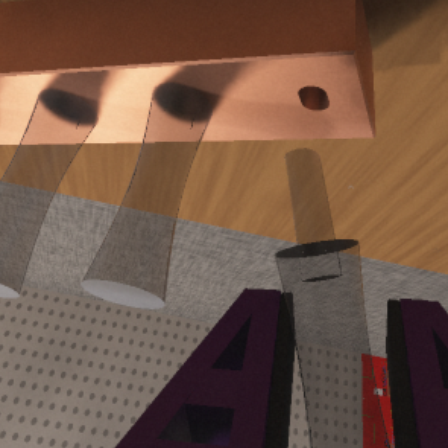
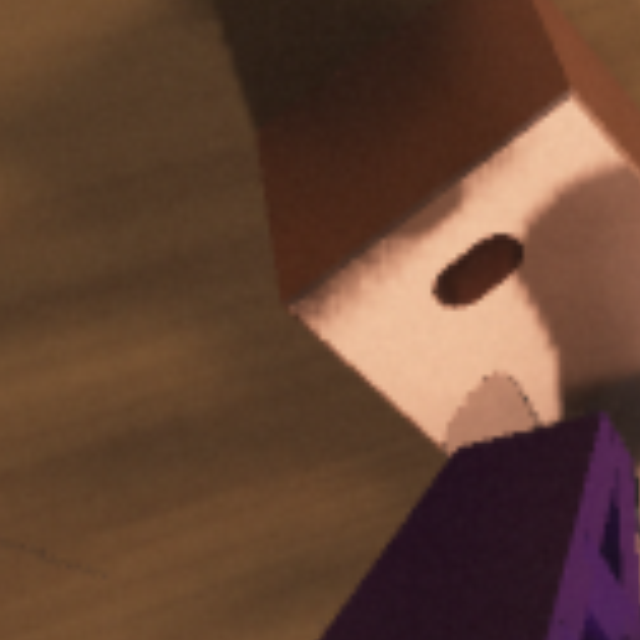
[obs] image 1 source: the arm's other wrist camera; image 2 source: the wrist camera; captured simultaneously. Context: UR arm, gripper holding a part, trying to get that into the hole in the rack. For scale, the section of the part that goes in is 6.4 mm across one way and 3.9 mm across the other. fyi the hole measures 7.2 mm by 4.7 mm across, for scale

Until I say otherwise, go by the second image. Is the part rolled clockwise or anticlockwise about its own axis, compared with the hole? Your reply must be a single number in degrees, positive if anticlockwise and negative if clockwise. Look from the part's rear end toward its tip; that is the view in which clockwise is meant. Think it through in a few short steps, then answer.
Across its tip, its midline runs from [452, 462] to [510, 375]
Matched to the hole, that would run from [444, 456] to [518, 381]
So it's rolled about 14° anticlockwise
Answer: +14
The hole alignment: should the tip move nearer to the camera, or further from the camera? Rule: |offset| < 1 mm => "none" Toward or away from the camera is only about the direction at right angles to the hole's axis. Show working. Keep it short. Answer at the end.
The second image: tip at [481, 418], hole at [478, 271]
The first image: tip at [302, 154], hole at [314, 98]
Let g be the gap along the axis, d the offset away from the second image's camera, and s the offset to the right in the second image
s ≈ -2.6 mm
In the second image it looks 8.5 mm out along the axis: 0.72 g + 0.7 d + 0.01 s = 8.5
In the first image it looks -1.1 mm across the axis (right is positive): -0.99 d - 0.1 s = -1.1
Solving: g = 10.5 mm, d = 1.4 mm
Answer: nearer
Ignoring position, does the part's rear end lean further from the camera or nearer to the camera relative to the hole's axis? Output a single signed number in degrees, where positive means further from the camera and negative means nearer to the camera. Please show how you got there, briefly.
Tip at [481, 418]
10 mm back along its center line: [528, 508]
If it were straight, that would be at [519, 552]
The difference has a component of 29.7 px nearer to the camera
At about 11.2 px/mm, that's 29.7 / 11.2 = 2.7 mm
Its rear end leans asin(2.7 / 10) = 16° that way, so its tip points further from the camera
Answer: -16
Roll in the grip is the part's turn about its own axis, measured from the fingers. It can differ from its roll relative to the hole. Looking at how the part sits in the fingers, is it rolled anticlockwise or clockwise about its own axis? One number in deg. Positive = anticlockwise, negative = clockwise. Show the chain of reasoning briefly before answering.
Across its tip, its midline runs from [452, 462] to [510, 375]
Square in the fingers, that would run from [440, 451] to [521, 386]
So it's rolled about 22° anticlockwise
Answer: +22
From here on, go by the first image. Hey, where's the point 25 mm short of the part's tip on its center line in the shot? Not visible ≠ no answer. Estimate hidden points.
[342, 401]
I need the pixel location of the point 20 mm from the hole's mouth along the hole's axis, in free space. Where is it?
[304, 237]
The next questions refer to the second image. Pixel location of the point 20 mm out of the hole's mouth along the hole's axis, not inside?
[552, 510]
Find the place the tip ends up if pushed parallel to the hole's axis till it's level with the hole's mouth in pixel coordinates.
[448, 299]
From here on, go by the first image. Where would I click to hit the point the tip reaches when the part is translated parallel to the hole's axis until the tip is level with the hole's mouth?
[307, 88]
